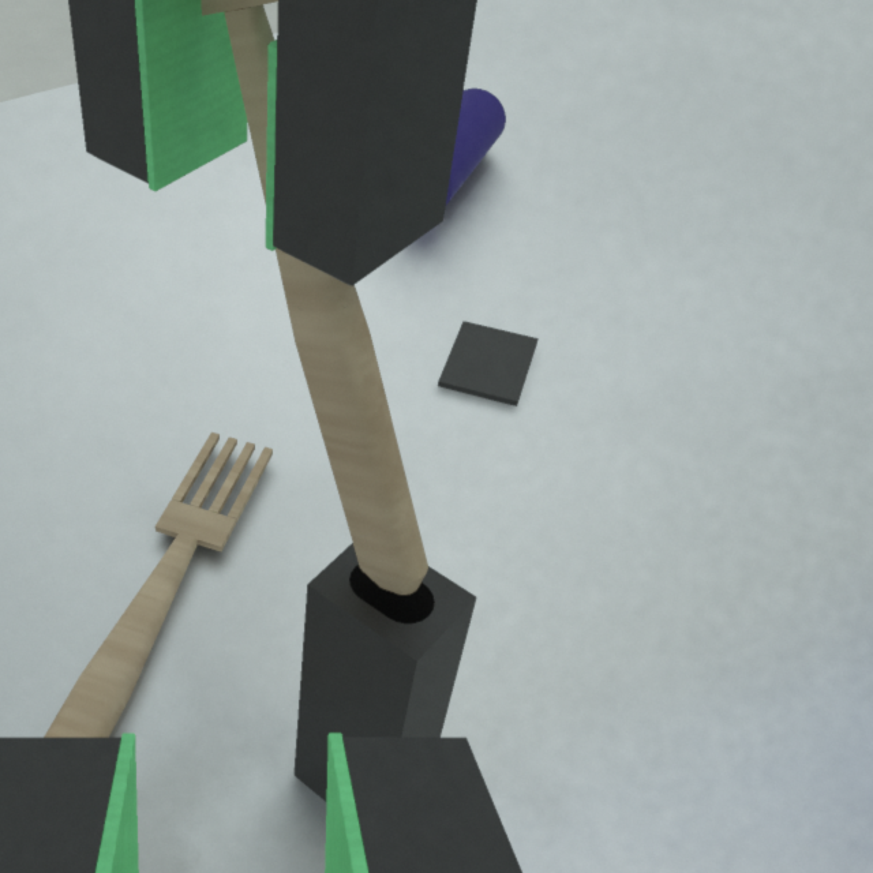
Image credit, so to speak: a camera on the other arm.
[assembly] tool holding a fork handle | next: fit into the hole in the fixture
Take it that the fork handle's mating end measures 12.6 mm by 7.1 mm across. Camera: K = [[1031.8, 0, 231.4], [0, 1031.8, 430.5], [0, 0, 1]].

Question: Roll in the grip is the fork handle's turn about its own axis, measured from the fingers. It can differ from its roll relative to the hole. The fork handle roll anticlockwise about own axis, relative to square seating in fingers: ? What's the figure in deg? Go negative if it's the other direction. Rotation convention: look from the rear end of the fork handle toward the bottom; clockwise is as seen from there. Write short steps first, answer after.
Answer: Across its bottom, its midline runs from [390, 591] to [405, 576]
Square in the fingers, that would run from [390, 591] to [405, 576]
So it's rolled about 0°
So: 0
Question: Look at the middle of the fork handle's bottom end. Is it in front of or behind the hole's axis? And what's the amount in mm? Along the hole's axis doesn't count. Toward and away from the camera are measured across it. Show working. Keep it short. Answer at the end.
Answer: Bottom at [398, 583], hole at [391, 590]
Gap along the axis ≈ 1.6 mm
Pushed straight in, it lands at [397, 589]
Its miss has a component of 2.4 px away from the viewer
Scale that way ≈ 4.71 px/mm
Offset = 2.4 / 4.71 = 0.5 mm
So: Behind, 0.5 mm
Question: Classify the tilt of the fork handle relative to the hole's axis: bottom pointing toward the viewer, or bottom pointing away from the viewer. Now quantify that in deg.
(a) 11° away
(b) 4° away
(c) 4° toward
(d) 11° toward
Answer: d
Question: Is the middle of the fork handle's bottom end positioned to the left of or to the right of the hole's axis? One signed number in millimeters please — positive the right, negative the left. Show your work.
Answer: Bottom at [398, 583], hole at [391, 590]
Gap along the axis ≈ 1.6 mm
Pushed straight in, it lands at [397, 589]
Its miss has a component of 5.4 px to the right
Scale that way ≈ 6.03 px/mm
Offset = 5.4 / 6.03 = 0.9 mm
So: 0.9
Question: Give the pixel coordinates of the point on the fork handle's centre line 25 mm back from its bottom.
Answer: [365, 460]
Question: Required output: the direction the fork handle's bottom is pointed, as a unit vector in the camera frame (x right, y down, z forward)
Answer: [0.28, 0.84, 0.46]
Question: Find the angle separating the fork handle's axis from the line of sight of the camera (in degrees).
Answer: 52°
